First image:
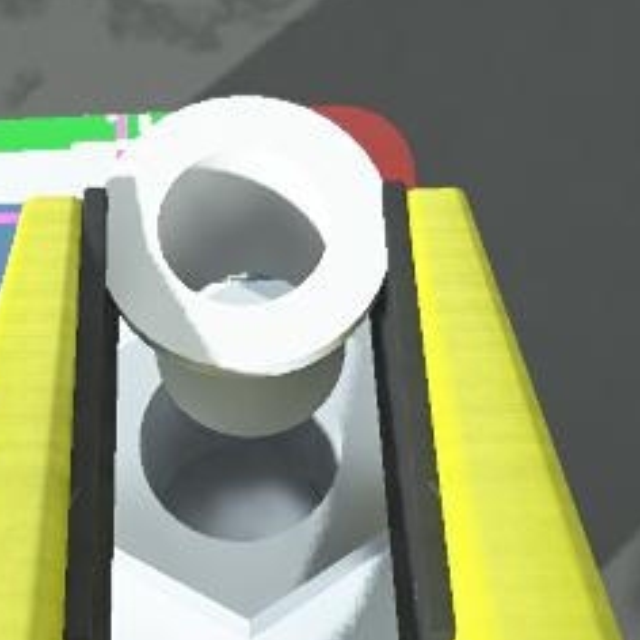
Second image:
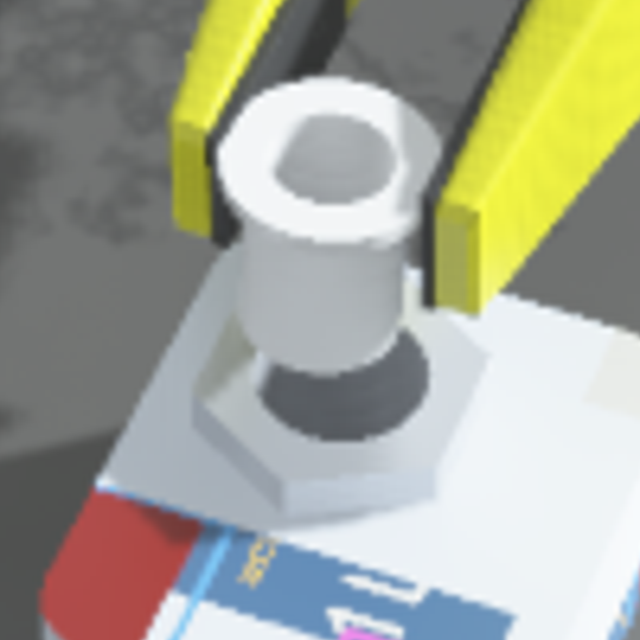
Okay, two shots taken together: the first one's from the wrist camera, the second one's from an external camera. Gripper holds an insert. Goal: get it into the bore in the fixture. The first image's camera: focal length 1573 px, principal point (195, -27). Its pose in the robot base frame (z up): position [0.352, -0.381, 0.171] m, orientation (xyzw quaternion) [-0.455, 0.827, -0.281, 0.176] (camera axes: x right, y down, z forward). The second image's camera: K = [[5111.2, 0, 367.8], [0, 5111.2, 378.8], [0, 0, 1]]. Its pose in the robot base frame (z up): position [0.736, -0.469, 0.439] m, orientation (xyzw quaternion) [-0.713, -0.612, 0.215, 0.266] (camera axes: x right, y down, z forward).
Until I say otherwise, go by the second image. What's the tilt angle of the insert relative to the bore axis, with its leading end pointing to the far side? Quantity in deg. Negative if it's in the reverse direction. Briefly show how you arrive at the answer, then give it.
If it were straight, the insert would be seen about 41° from end-on
It's seen about 43° from end-on
Its rear end leans 43 - 41 = 2° to the far side, so its leading end points to the near side
Answer: -2

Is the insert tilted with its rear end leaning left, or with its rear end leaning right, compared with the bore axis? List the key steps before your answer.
Leading end at (320, 314)
20 mm back along its center line: (330, 175)
If it were straight, that would be at (323, 181)
The difference has a component of 7.2 px right
At about 10.15 px/mm, that's 7.2 / 10.15 = 0.7 mm
Its rear end leans asin(0.7 / 20) = 2° that way, so its leading end points left
Answer: Right

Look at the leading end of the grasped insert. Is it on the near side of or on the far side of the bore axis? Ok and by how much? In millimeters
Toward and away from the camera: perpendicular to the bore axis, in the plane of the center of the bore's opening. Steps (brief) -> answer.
The second image: leading end at (320, 314), bore at (341, 373)
The first image: leading end at (250, 342), bore at (240, 439)
Let g be the gap along the axis, d the offset away from the second image's camera, and s the offset to the right in the second image
s ≈ -2.3 mm
In the second image it looks 6.0 mm out along the axis: 0.64 g + 0.77 d = 6.0
In the first image it looks 7.9 mm out along the axis: 0.38 g - 0.86 d - 0.33 s = 7.9
Solving: g = 12.6 mm, d = -2.7 mm
Answer: Near side, 2.7 mm

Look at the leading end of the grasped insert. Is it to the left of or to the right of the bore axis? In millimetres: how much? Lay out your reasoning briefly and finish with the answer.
Leading end at (320, 314), bore at (341, 373)
Gap along the axis ≈ 12.7 mm
Pushed straight in, it lands at (319, 393)
Its miss has a component of 22.1 px left
Scale that way ≈ 9.66 px/mm
Offset = 22.1 / 9.66 = 2.3 mm
Answer: Left, 2.3 mm
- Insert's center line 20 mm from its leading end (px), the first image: (243, 238)
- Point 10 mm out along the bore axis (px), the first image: (238, 393)
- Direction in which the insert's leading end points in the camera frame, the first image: [0.05, 0.58, 0.81]
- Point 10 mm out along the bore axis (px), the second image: (343, 310)
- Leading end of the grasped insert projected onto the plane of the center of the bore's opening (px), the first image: (251, 403)

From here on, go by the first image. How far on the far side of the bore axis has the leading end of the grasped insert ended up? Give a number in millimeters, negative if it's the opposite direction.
3.4

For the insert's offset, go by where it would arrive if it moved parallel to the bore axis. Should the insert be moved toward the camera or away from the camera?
toward the camera
